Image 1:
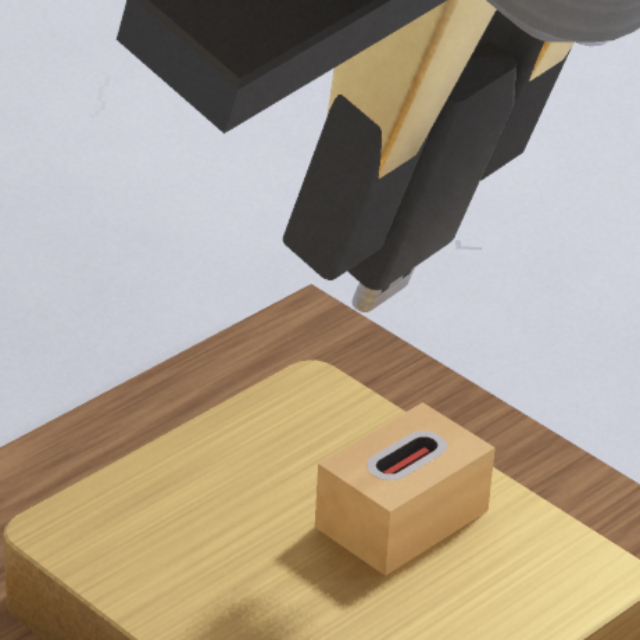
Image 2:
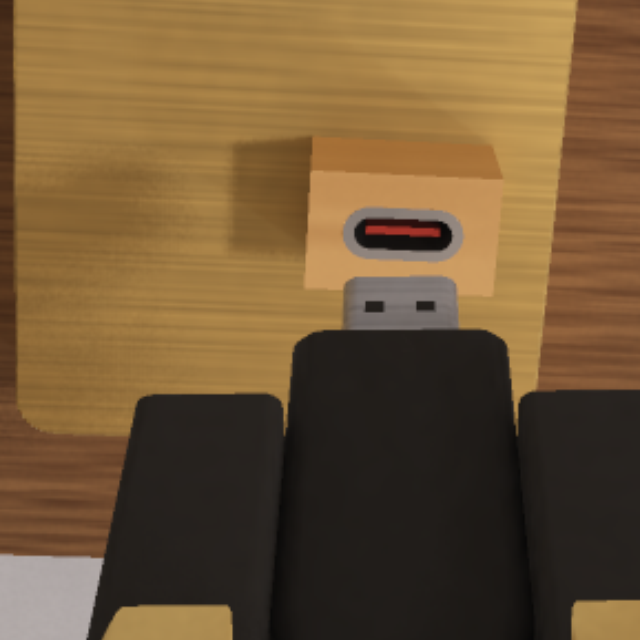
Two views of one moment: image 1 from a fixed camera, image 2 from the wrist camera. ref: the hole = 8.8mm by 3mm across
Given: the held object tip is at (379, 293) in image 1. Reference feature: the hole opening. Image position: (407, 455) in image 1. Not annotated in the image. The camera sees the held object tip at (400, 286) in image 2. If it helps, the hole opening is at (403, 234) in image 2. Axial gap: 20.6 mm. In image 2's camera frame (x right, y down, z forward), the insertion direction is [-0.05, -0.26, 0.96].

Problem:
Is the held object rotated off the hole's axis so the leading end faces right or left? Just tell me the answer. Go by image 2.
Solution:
right
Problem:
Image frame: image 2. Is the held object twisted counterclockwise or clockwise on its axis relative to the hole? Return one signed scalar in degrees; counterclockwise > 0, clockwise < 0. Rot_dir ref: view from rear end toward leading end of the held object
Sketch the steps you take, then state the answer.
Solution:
Across its leading end, its midline runs from (344, 287) to (456, 286)
Matched to the hole, that would run from (344, 283) to (455, 289)
So it's rolled about 5° counterclockwise
So: 5
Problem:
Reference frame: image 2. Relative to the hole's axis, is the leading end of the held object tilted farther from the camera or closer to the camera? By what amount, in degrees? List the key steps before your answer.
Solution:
Leading end at (400, 286)
20 mm back along its center line: (401, 517)
If it were straight, that would be at (414, 433)
The difference has a component of 91.1 px farther from the camera
At about 14.81 px/mm, that's 91.1 / 14.81 = 6.2 mm
Its rear end leans asin(6.2 / 20) = 18° that way, so its leading end points closer to the camera
So: 18° closer
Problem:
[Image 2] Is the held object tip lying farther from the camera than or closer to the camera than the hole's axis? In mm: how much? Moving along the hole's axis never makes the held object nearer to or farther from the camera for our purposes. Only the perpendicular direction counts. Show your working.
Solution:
Image 2: leading end at (400, 286), hole at (403, 234)
Image 1: leading end at (379, 293), hole at (407, 455)
Let g be the gap along the axis, d the offset away from image 2's camera, and s the offset to the right in image 2
s ≈ -0.7 mm
In image 2 it looks 3.7 mm out along the axis: 0.39 g + 0.92 d + 0.01 s = 3.7
In image 1 it looks 17.3 mm out along the axis: 0.78 g - 0.32 d + 0.53 s = 17.3
Solving: g = 20.7 mm, d = -4.7 mm
So: 4.7 mm closer
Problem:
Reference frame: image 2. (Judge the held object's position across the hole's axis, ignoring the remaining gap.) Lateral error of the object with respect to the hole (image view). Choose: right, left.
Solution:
Left
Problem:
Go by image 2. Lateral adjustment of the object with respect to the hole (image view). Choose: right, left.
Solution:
Right
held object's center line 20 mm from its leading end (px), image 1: (432, 168)
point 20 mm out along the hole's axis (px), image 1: (419, 310)
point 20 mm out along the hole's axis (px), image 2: (415, 340)
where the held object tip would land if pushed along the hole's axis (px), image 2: (390, 186)
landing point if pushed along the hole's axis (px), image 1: (369, 442)
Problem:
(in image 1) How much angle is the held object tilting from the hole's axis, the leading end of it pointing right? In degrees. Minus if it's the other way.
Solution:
-13
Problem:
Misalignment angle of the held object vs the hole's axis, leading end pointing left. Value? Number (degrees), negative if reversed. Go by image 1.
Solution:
13
